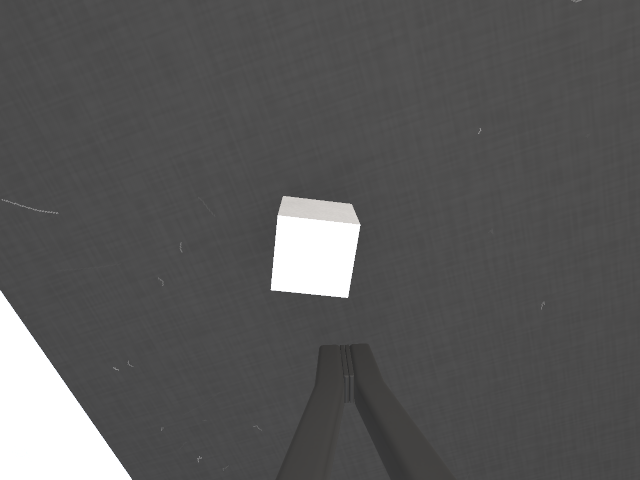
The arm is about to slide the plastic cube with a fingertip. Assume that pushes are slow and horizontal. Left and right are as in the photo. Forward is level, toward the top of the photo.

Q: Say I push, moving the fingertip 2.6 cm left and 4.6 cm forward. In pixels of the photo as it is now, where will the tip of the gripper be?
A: (269, 242)

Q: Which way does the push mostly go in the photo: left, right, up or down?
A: up

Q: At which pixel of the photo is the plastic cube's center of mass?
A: (313, 244)

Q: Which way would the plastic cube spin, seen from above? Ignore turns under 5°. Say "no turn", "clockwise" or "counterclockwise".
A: clockwise
